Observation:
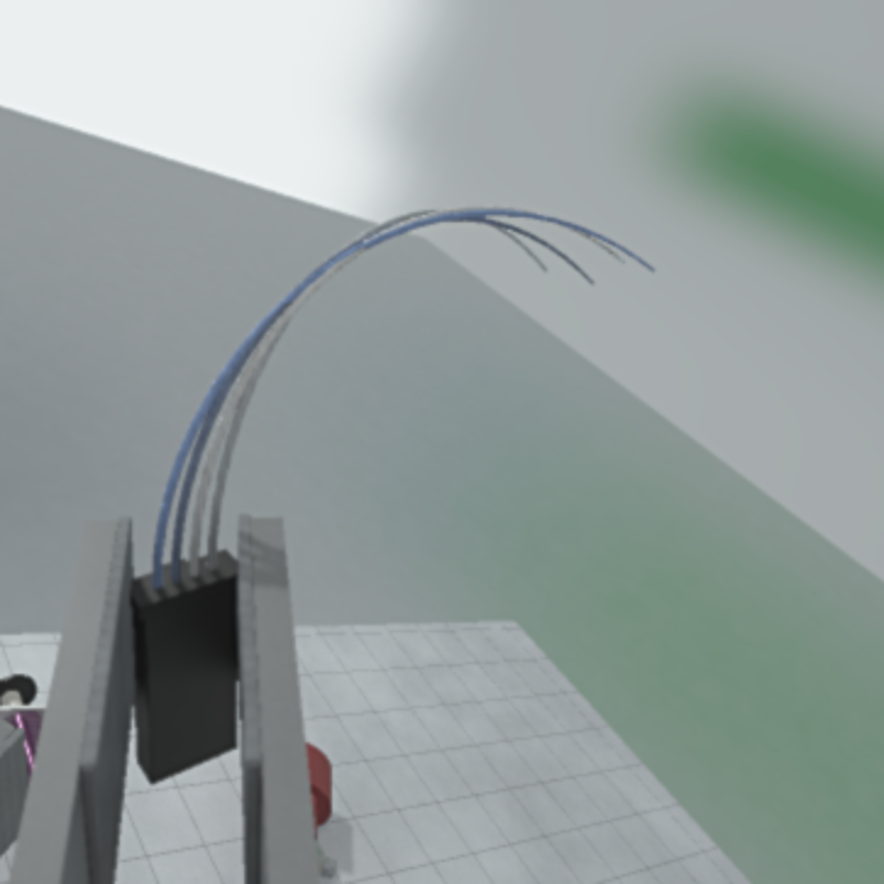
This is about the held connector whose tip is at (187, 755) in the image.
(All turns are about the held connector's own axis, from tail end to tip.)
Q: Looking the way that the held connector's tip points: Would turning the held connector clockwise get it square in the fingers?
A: Yes
